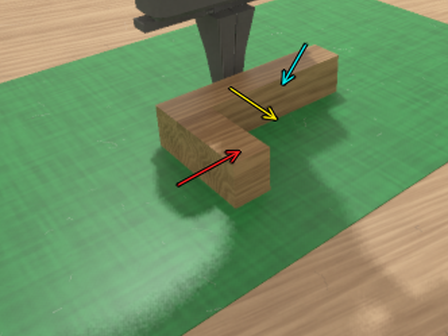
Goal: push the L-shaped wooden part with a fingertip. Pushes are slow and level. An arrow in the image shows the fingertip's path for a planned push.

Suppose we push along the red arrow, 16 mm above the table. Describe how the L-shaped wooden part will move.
It slides, and turns counterclockwise by about 10° (seen from above).
